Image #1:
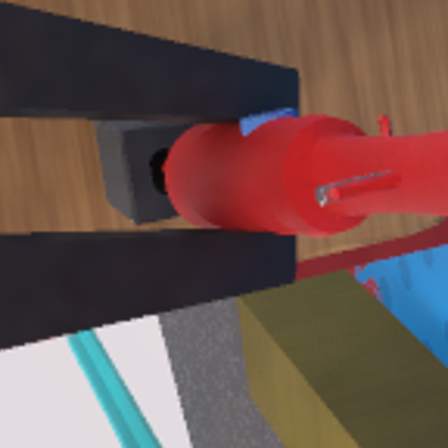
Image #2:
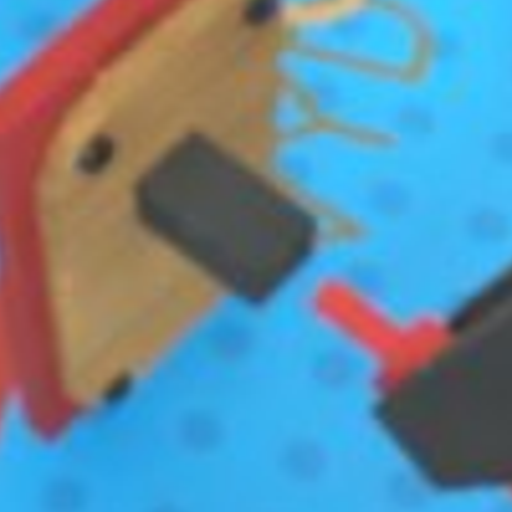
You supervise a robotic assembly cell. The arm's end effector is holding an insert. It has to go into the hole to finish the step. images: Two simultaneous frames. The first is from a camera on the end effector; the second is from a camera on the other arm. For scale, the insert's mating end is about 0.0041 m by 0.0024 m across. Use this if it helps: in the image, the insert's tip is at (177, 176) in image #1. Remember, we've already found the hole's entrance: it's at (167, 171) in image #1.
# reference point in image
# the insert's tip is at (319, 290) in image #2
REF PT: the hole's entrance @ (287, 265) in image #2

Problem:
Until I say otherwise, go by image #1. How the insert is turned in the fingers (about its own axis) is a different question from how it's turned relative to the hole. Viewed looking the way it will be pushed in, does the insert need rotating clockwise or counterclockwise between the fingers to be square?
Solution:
clockwise
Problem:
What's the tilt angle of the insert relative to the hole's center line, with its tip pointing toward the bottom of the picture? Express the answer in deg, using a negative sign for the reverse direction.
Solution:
6
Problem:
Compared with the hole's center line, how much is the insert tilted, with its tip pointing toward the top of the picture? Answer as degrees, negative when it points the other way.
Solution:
-6
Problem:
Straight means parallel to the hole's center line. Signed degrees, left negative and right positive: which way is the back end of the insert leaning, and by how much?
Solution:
+8°
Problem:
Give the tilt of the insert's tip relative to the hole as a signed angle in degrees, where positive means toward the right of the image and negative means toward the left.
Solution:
-8°
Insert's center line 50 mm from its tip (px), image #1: (413, 174)
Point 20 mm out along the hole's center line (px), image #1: (210, 195)
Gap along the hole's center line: 4.2 mm
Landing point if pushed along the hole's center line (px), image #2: (287, 266)
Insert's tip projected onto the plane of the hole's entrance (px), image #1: (168, 171)
